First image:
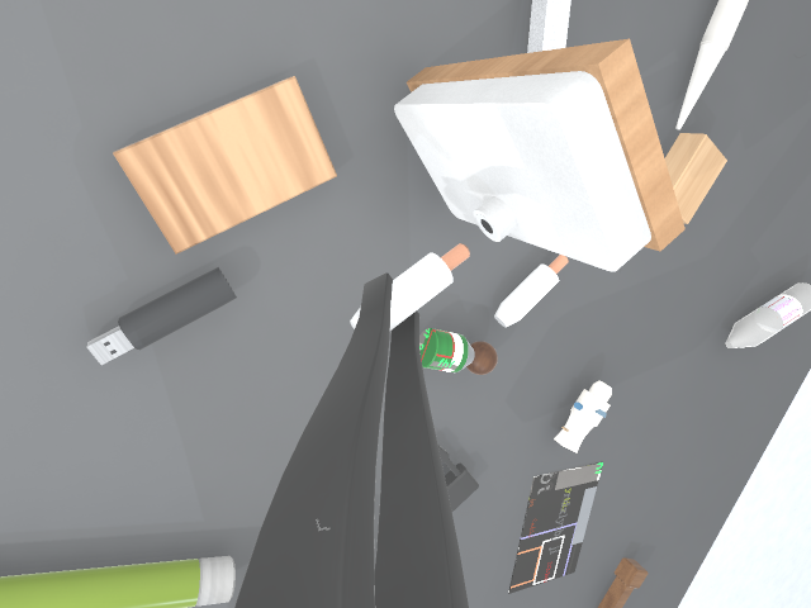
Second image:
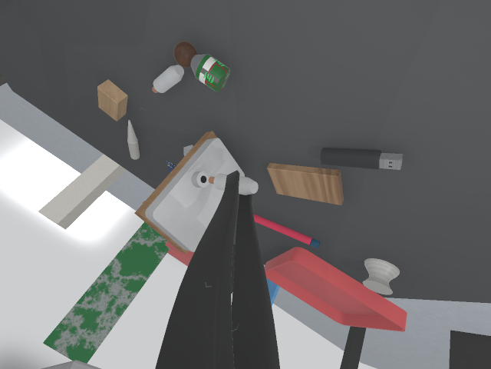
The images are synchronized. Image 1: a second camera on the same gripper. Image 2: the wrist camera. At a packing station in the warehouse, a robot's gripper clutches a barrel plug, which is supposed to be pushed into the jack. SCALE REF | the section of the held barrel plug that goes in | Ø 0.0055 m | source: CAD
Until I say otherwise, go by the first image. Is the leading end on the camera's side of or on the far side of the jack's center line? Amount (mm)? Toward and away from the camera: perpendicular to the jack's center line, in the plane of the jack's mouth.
camera's side, 1 mm
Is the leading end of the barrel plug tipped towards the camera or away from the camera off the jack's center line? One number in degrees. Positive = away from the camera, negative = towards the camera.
7
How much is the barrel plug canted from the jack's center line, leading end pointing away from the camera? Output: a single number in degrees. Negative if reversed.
7
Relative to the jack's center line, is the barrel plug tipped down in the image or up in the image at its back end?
up
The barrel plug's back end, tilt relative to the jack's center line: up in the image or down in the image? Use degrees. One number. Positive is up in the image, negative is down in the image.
2
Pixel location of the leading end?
(465, 249)
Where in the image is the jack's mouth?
(486, 226)
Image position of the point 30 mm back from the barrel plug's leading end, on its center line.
(395, 302)
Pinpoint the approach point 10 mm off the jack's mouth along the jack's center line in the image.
(464, 244)
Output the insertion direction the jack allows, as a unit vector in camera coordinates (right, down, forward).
[0.76, -0.64, 0.14]
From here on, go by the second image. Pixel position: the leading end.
(210, 179)
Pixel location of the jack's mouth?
(203, 179)
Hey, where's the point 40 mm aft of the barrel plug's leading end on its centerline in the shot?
(249, 186)
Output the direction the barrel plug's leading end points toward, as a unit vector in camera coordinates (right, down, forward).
[-0.74, -0.13, 0.67]
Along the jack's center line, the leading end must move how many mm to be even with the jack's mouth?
11 mm
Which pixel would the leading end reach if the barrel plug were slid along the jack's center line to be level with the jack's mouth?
(202, 179)
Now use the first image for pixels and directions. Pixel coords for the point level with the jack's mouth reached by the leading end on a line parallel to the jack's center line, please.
(490, 228)
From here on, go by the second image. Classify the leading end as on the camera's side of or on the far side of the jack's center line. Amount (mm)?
camera's side, 1 mm
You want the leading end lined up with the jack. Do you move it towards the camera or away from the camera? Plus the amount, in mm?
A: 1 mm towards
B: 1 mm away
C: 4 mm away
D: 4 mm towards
B
